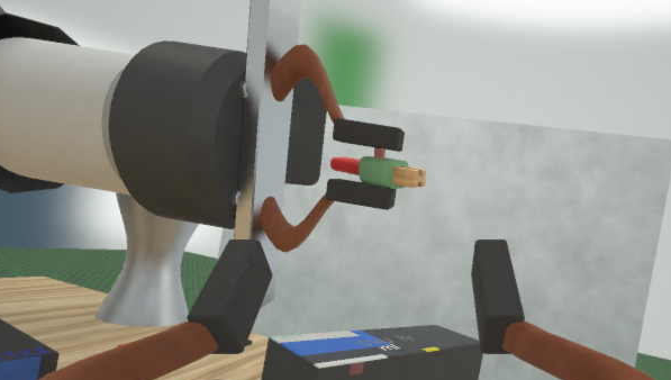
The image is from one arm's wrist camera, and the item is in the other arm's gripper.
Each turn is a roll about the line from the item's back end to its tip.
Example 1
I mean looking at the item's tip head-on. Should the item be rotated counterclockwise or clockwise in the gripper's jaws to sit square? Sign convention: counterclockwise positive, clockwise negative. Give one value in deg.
-9

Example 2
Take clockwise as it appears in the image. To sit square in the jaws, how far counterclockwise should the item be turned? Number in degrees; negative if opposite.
-9
